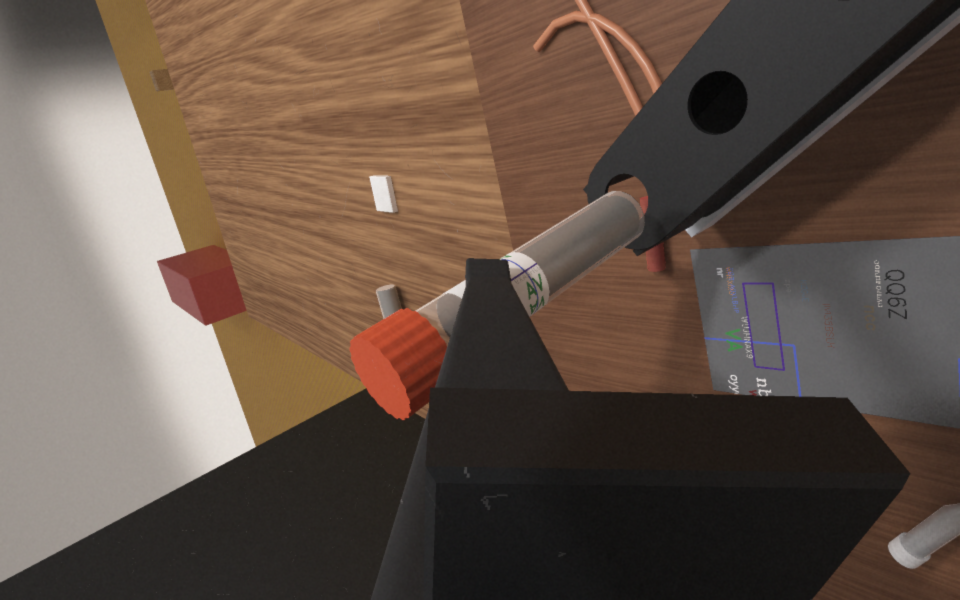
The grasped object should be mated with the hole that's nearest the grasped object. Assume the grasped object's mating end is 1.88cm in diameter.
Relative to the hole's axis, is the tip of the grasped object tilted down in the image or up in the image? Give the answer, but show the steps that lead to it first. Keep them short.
Tip at (622, 215)
50 mm back along its center line: (530, 277)
If it were straight, that would be at (526, 259)
The difference has a component of 18.0 px down in the image
At about 3.36 px/mm, that's 18.0 / 3.36 = 5.4 mm
Its rear end leans asin(5.4 / 50) = 6° that way, so its tip points up in the image
Answer: Up

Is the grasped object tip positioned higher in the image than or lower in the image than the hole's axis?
Lower

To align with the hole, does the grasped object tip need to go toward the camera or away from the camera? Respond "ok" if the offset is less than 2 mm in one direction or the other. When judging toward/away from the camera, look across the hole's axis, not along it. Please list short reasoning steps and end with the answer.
Tip at (622, 215), hole at (625, 198)
Gap along the axis ≈ 19.6 mm
Pushed straight in, it lands at (651, 202)
Its miss has a component of 22.7 px toward the camera
Scale that way ≈ 2.3 px/mm
Offset = 22.7 / 2.3 = 9.9 mm
Answer: Away

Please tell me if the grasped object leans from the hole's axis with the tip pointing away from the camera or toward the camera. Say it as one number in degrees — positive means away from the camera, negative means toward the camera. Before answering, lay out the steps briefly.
Tip at (622, 215)
50 mm back along its center line: (530, 277)
If it were straight, that would be at (526, 259)
The difference has a component of 4.7 px away from the camera
At about 2.29 px/mm, that's 4.7 / 2.29 = 2.1 mm
Its rear end leans asin(2.1 / 50) = 2° that way, so its tip points toward the camera
Answer: -2
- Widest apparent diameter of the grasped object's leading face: 48 px
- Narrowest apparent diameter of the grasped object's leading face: 39 px
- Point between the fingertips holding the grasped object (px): (483, 307)
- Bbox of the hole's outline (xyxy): [604, 173, 648, 223]
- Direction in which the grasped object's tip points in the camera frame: [0.70, -0.46, 0.55]
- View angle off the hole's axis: 35°
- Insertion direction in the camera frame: [0.72, -0.35, 0.60]
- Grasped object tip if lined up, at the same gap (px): (595, 211)
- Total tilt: 7°
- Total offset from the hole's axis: 11.1 mm
